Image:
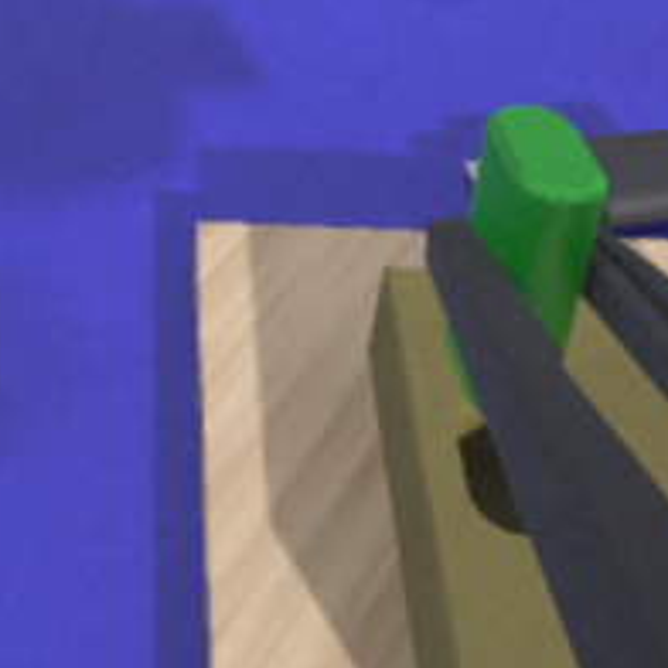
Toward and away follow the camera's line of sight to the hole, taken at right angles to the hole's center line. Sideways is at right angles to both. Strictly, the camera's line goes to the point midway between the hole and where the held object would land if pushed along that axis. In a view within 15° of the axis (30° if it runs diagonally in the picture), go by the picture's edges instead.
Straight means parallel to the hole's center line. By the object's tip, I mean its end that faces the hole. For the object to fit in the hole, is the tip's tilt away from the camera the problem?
No

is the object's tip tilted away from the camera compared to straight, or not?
no

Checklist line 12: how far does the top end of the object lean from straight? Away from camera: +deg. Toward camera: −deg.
10°

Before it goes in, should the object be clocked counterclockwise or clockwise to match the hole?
clockwise

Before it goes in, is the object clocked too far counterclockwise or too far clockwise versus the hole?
counterclockwise

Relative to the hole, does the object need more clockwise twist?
Yes.

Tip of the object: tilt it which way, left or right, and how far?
3° to the left

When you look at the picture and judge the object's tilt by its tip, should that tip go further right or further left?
The tip should go further left.

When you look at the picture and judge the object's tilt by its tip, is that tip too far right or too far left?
The tip is too far right.

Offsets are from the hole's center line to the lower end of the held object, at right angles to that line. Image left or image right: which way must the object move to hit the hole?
Image right
